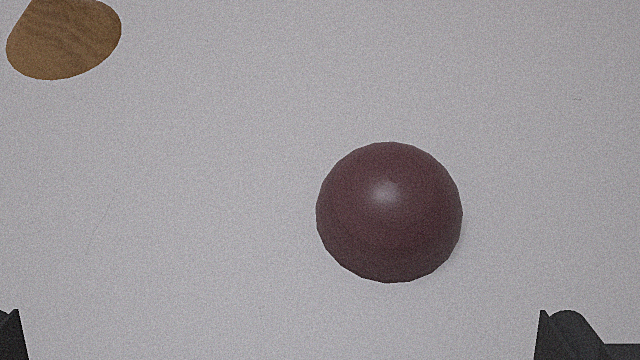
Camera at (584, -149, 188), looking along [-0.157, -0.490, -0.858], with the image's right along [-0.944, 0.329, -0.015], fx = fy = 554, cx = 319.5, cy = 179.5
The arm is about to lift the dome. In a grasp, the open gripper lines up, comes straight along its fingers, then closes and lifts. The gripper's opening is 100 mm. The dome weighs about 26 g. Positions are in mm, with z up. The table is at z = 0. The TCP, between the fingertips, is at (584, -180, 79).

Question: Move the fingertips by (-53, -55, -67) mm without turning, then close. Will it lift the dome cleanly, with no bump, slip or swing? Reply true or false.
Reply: true

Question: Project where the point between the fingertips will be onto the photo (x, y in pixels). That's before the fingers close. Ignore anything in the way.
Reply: (389, 195)

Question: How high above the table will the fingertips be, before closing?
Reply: 12 mm
